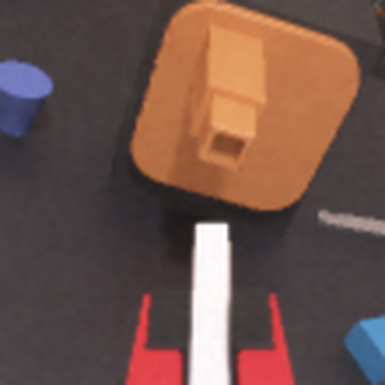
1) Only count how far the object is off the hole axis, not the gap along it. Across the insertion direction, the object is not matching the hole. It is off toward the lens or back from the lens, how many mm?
Back from the lens, 9.8 mm.

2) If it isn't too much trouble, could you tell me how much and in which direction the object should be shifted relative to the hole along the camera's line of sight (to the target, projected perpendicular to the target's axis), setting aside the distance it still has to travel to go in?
9.8 mm toward the camera

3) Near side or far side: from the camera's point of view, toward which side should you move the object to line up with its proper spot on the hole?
Near side

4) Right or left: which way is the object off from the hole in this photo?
It's off to the left.
